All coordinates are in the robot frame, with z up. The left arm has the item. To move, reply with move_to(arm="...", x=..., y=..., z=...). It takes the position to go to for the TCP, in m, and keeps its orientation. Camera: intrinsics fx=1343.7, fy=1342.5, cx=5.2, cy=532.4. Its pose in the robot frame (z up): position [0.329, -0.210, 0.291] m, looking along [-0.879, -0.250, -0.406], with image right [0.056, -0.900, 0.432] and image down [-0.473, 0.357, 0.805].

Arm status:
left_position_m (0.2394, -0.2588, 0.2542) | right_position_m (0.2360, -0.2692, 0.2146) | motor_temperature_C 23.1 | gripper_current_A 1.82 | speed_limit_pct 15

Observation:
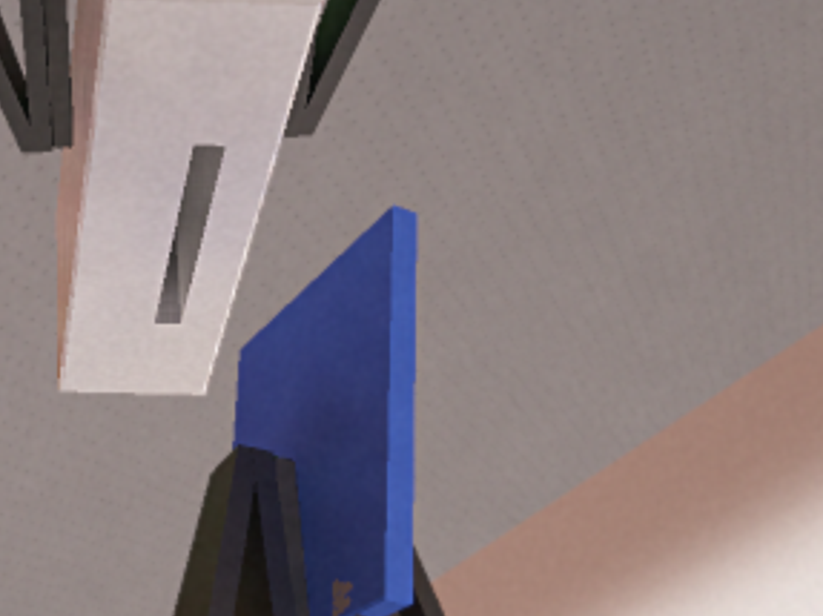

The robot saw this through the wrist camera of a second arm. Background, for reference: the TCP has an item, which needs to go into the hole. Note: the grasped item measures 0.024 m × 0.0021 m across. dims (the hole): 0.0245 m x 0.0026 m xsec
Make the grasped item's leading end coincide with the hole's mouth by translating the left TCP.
move_to(arm="left", x=0.2347, y=-0.2535, z=0.2426)
